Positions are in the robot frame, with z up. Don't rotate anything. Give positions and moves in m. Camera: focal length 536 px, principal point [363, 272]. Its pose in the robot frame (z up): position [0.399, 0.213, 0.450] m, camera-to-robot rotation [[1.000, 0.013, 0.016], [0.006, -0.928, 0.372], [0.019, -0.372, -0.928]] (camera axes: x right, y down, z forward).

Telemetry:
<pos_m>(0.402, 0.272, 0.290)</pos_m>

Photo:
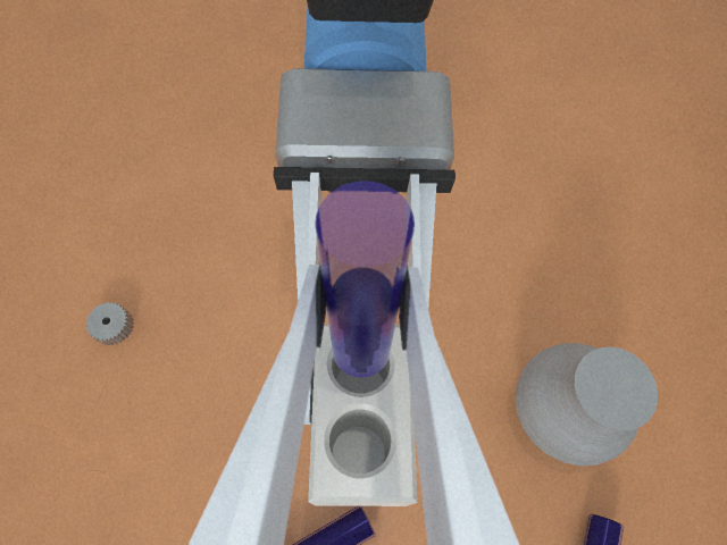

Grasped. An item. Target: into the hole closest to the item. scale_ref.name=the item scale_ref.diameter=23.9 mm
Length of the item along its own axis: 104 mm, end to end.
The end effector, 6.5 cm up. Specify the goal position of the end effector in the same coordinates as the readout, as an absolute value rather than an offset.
(0.402, 0.272, 0.355)
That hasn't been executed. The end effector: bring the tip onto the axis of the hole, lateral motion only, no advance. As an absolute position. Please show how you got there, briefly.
Now at (0.402, 0.272, 0.290)
Move by (0.000, -0.003, 0.000)
x: 0.402 + 0.000 = 0.402
y: 0.272 - 0.003 = 0.269
z: 0.290 + 0.000 = 0.290
Final answer: (0.402, 0.269, 0.290)
